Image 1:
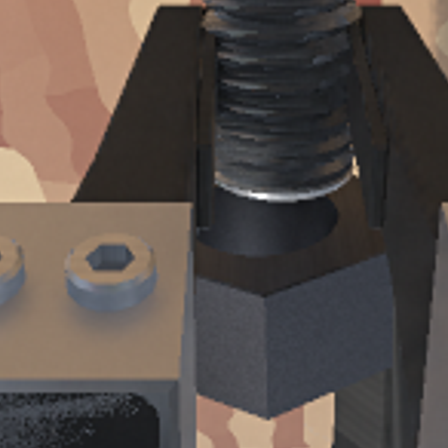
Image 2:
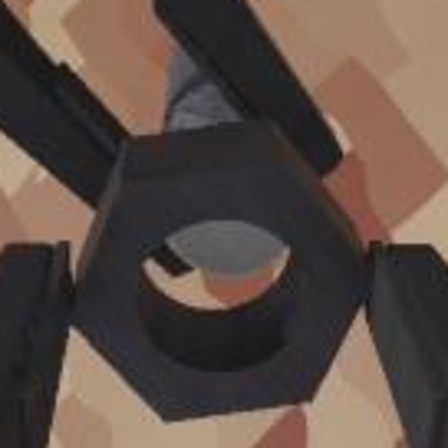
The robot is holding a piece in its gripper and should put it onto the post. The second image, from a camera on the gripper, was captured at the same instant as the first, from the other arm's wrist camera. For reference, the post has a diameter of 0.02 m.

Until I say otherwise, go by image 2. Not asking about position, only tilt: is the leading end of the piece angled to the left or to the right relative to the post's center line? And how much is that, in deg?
Left, 2°
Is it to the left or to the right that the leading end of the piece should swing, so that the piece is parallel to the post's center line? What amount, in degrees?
Right, 2°
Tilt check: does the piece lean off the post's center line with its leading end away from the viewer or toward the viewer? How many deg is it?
0°
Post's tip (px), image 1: (279, 168)
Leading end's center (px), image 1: (260, 214)
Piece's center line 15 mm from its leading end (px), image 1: (263, 313)
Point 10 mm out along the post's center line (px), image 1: (278, 238)
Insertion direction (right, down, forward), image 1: [0.00, -0.96, -0.27]
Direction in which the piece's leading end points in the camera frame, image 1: [-0.03, -0.96, -0.29]
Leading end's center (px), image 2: (214, 240)
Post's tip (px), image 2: (230, 215)
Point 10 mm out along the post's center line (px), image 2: (231, 245)
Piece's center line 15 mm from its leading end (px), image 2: (220, 291)
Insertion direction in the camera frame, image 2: [0.00, -0.40, 0.92]
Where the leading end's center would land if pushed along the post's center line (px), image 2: (214, 222)
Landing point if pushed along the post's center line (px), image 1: (261, 170)
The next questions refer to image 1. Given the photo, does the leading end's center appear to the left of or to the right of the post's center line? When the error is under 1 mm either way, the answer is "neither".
Left
